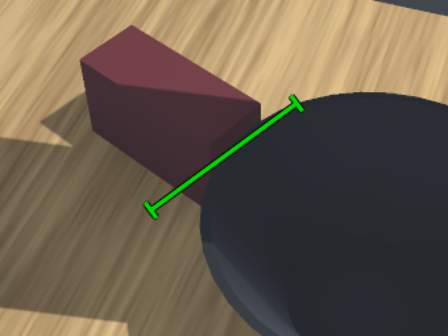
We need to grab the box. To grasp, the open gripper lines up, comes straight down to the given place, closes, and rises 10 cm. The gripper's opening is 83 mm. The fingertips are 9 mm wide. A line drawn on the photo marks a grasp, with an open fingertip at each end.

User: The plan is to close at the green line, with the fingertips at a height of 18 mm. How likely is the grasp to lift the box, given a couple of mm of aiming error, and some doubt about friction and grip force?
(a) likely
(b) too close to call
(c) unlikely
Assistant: a
